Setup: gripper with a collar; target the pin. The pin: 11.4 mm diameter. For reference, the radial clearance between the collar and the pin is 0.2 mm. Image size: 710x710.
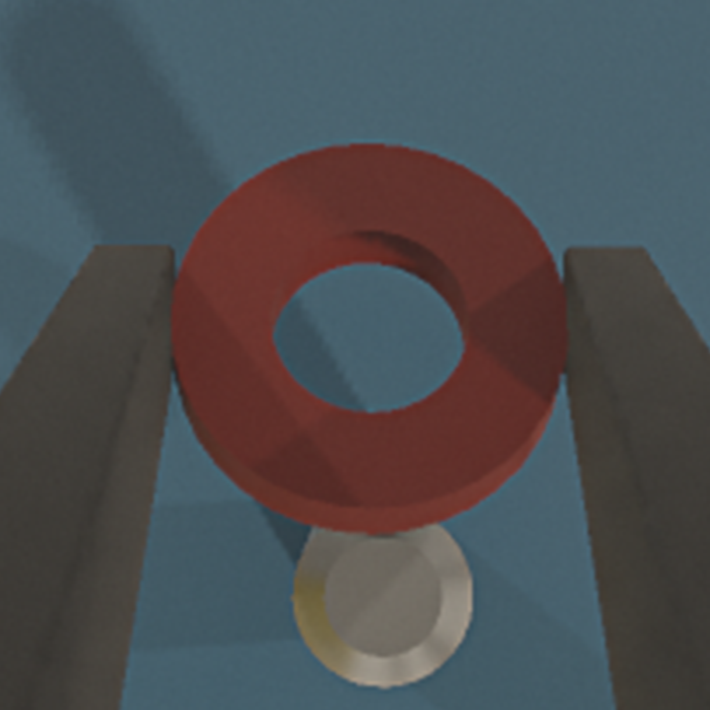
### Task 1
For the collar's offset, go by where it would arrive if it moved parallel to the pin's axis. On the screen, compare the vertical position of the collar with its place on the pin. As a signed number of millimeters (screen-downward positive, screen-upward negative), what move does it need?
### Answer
+15.2 mm
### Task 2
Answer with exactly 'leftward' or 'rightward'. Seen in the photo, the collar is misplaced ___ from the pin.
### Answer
leftward
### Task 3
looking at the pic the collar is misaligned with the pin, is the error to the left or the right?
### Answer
to the left
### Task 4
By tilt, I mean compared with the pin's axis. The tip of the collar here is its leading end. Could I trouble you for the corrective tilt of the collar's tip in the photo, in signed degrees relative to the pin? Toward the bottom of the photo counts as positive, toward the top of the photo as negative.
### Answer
-21°
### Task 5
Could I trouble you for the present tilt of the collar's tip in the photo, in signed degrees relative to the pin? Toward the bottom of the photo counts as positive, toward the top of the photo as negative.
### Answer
+21°
